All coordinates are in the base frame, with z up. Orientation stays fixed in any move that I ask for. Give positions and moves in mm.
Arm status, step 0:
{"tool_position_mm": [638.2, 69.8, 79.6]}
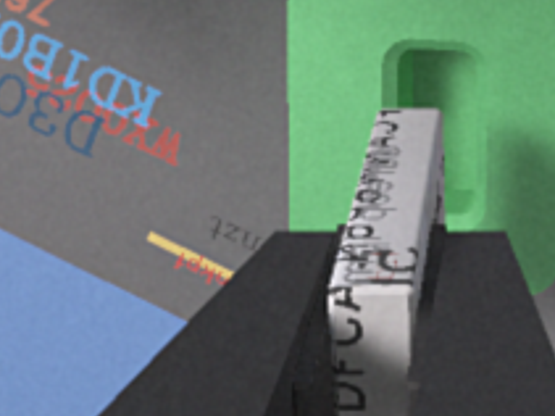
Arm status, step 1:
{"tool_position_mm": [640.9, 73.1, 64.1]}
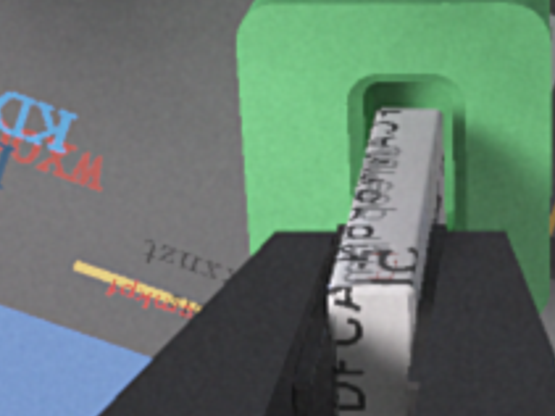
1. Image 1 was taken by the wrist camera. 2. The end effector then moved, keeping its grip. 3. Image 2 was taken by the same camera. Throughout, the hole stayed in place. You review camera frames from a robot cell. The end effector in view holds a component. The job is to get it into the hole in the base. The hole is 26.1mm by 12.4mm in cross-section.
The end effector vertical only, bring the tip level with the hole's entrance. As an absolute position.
[640.9, 73.1, 62.5]

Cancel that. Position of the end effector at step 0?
[638.2, 69.8, 79.6]

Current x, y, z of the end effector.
[640.9, 73.1, 64.1]
